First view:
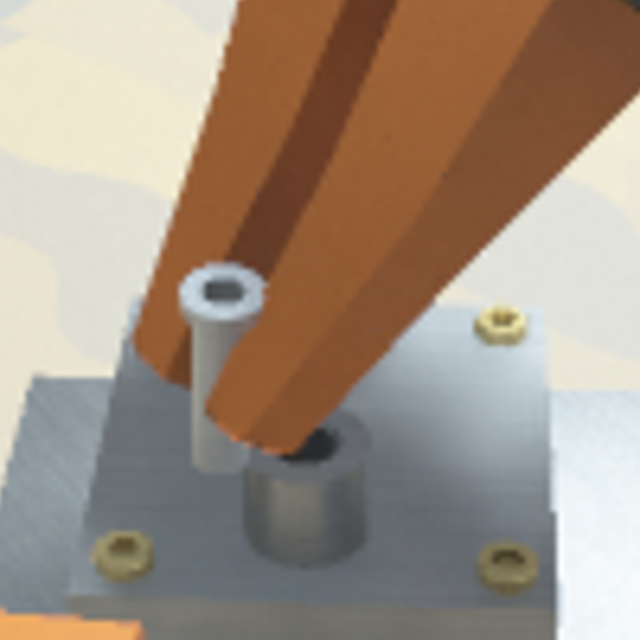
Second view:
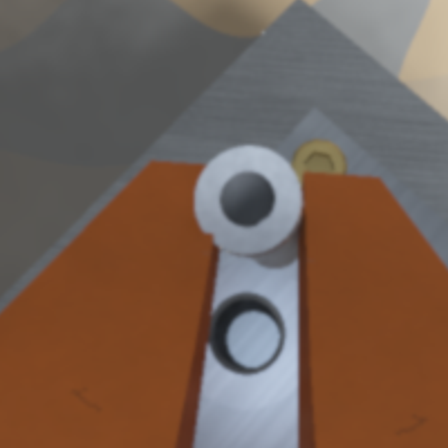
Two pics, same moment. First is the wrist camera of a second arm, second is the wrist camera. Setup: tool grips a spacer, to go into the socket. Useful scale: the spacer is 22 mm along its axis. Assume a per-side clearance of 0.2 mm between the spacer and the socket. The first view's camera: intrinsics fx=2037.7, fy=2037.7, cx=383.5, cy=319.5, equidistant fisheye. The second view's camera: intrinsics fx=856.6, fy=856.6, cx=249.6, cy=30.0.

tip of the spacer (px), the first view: [220, 454]
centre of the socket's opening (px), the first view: [305, 441]
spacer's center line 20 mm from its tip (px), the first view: [223, 307]
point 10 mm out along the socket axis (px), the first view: [303, 366]
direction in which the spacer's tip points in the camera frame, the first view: [-0.07, 0.77, 0.64]
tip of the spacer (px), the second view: [274, 237]
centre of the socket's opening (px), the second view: [246, 333]
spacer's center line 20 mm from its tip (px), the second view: [250, 203]
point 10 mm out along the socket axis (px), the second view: [242, 329]
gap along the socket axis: 1 mm
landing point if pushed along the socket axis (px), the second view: [275, 239]
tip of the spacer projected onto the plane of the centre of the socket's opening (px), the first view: [220, 463]
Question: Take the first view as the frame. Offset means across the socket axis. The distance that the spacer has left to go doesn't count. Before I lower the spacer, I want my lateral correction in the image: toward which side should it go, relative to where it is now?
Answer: The right.
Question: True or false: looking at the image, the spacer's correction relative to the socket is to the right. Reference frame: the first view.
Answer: True
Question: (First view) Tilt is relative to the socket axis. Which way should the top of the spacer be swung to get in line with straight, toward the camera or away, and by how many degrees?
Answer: Away from the camera, 4.2°
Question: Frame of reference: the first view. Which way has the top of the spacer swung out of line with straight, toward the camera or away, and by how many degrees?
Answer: Toward the camera, 4.2°
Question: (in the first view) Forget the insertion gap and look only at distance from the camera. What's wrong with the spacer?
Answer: Too close to the camera.
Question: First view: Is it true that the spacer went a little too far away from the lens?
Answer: No
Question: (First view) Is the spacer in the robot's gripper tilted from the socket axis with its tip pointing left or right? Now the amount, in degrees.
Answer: left, 3.1°
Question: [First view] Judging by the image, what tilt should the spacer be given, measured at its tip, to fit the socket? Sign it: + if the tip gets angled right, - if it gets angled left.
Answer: 3.1°
